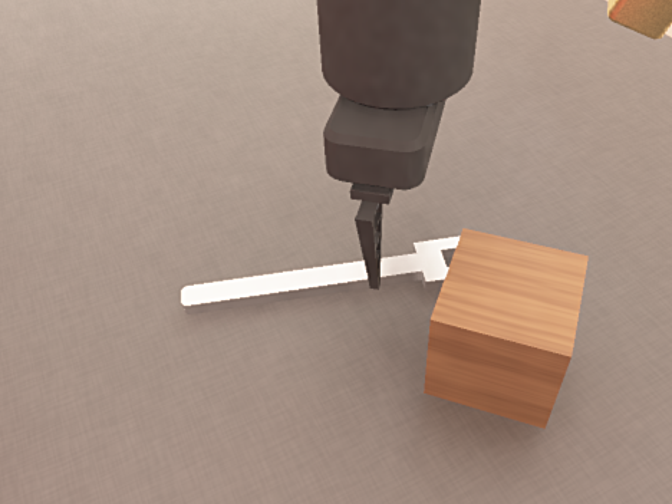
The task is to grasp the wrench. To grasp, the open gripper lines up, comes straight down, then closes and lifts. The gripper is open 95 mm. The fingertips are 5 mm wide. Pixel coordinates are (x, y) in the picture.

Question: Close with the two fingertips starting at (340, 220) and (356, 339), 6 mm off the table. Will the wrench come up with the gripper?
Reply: Yes
